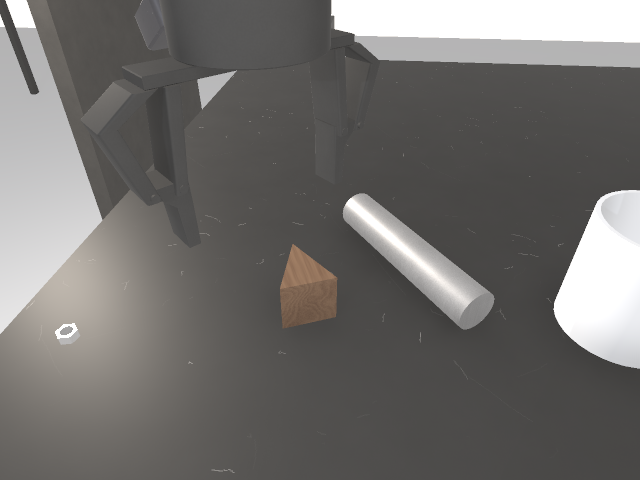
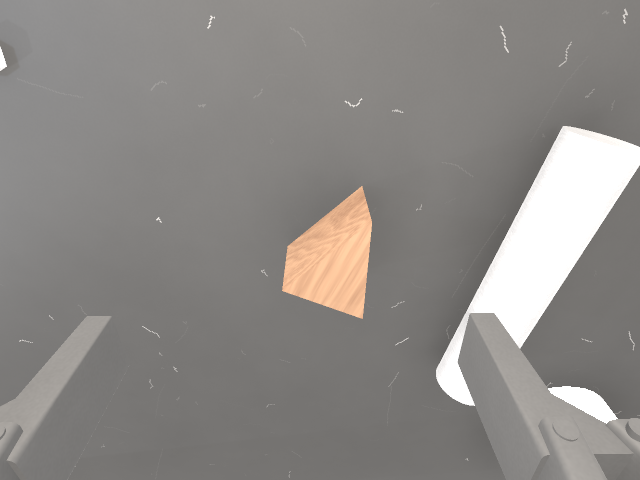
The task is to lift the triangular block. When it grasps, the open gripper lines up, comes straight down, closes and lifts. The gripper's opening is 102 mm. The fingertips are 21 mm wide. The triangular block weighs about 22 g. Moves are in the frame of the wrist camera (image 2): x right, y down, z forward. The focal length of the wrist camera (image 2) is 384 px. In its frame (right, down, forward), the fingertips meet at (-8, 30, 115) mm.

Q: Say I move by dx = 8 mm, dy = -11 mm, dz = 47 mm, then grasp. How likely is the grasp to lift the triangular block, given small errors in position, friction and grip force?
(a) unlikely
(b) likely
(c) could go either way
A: a

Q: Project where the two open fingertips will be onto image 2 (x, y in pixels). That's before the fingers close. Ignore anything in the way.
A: (198, 286) and (440, 284)

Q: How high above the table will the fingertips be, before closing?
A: 45 mm

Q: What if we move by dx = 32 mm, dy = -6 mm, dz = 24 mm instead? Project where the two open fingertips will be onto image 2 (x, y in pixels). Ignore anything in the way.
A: (246, 306) and (527, 304)

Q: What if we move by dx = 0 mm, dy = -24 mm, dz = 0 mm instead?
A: (121, 261) and (463, 259)
